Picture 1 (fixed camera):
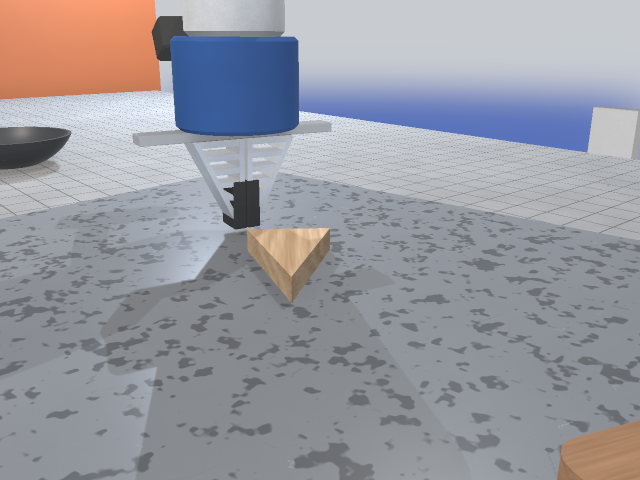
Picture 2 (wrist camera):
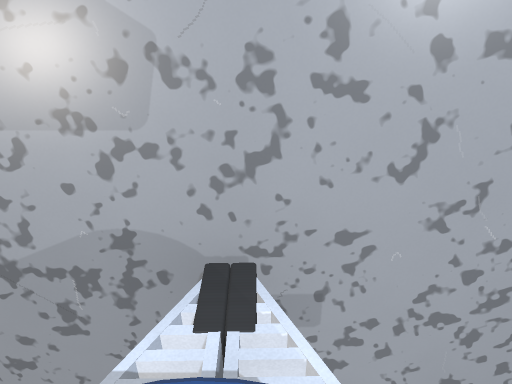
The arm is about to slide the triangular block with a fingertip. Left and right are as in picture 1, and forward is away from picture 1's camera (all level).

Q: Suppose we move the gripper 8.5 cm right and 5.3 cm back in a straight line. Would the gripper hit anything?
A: Yes.
